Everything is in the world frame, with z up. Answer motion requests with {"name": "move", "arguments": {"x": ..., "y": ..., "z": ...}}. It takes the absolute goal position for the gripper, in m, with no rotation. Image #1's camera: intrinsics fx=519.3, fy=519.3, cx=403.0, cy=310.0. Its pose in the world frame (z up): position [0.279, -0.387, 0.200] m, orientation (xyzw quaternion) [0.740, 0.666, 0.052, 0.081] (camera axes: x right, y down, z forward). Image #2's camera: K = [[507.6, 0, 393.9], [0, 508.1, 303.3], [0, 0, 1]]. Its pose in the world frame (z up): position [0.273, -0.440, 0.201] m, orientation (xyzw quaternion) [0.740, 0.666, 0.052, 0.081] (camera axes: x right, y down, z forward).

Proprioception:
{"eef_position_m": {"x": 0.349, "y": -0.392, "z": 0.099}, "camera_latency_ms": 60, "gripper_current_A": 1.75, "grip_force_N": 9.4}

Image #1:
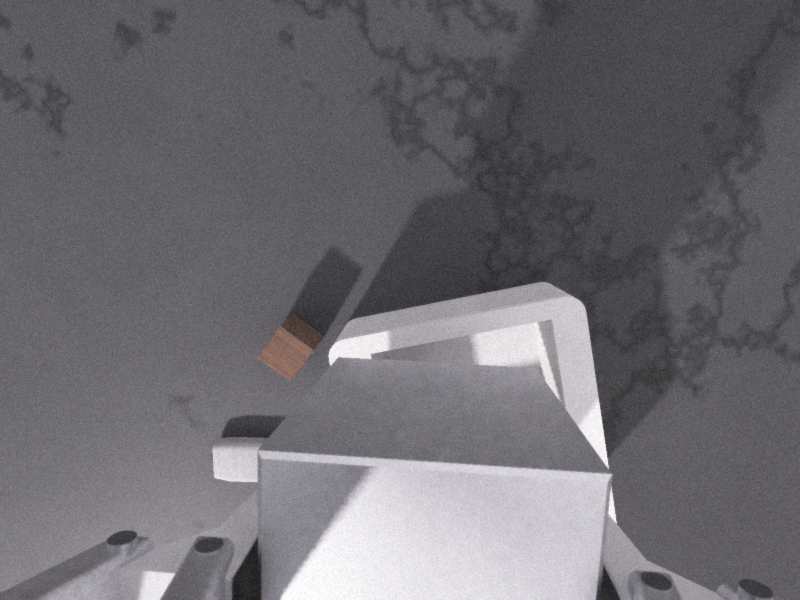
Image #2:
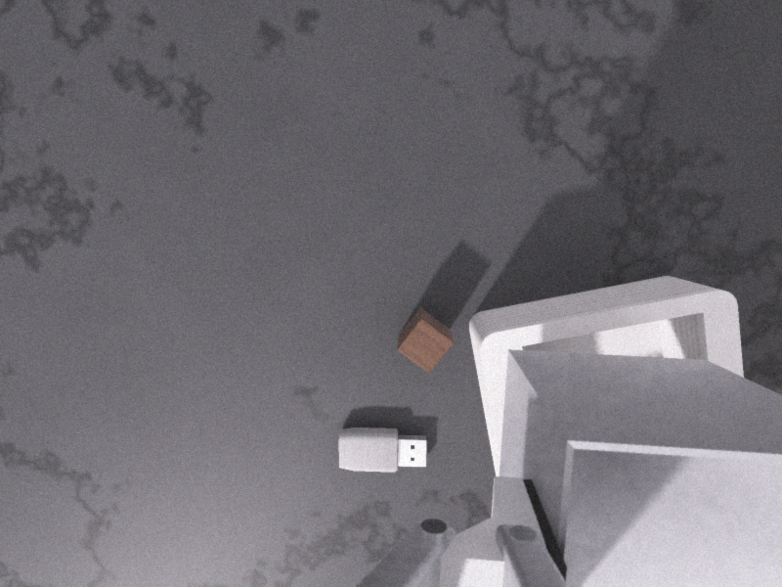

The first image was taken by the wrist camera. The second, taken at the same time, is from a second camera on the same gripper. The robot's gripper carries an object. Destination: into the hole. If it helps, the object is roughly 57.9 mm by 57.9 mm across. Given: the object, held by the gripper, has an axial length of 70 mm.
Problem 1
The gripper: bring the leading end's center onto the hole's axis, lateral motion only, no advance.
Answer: {"name": "move", "arguments": {"x": 0.348, "y": -0.376, "z": 0.099}}
